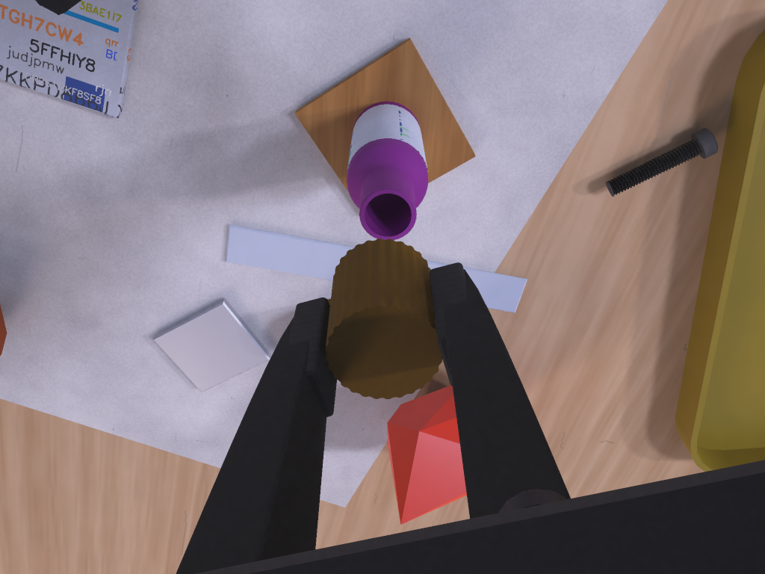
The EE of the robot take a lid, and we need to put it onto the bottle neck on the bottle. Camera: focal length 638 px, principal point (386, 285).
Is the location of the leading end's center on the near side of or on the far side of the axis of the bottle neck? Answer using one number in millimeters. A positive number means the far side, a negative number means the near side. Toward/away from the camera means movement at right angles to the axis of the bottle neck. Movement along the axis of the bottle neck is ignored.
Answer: -3.6
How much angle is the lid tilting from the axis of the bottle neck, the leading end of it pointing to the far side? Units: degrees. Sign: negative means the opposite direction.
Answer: -1
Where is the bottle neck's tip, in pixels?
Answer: (388, 215)
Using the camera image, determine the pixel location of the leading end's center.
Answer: (382, 282)
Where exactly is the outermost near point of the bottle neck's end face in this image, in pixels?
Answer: (387, 188)
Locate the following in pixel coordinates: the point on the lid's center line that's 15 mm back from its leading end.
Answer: (383, 329)
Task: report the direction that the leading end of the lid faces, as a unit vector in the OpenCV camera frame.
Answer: [-0.01, -0.53, 0.85]
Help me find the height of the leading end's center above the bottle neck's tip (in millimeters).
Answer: 38.6
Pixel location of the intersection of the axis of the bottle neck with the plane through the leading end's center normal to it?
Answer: (389, 298)
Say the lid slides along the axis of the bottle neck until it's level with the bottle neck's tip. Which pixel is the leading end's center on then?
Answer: (383, 201)
